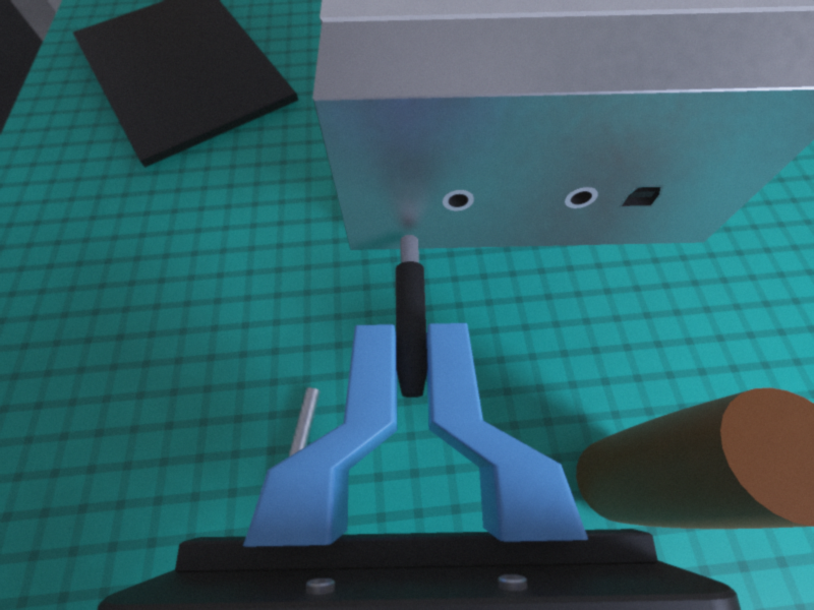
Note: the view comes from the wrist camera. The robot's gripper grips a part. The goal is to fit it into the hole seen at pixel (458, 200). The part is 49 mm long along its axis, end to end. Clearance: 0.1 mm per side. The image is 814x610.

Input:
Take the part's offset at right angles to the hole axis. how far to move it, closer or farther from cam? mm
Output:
closer, 13.1 mm

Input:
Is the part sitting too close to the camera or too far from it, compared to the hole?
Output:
Too far

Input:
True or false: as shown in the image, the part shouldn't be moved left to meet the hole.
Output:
True

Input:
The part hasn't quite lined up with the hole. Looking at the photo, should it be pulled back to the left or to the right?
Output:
It should be pulled back to the right.
